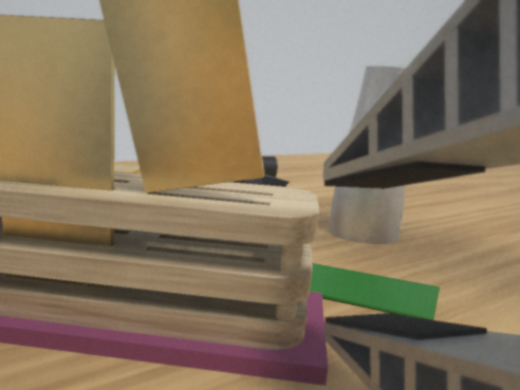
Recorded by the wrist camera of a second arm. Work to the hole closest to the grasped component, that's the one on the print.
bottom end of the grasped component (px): (204, 184)
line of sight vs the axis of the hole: 78.5°
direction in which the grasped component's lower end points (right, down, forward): [0.17, 0.90, 0.41]
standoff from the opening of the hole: 3.6 mm
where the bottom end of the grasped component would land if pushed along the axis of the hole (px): (203, 197)

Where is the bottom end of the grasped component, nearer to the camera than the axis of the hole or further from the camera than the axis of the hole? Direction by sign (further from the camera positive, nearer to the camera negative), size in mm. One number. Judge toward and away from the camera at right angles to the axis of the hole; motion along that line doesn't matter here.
+0.2

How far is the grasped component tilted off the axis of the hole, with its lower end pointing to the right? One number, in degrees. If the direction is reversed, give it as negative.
+13.6

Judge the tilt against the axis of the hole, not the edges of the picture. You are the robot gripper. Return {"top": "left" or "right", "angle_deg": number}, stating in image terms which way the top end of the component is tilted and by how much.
{"top": "left", "angle_deg": 13.6}

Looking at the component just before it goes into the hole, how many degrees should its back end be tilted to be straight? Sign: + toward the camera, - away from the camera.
-7.3°

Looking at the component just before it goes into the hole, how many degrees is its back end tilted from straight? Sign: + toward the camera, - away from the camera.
+7.3°

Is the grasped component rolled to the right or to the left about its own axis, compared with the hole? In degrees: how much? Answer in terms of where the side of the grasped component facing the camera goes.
right, 1.2°
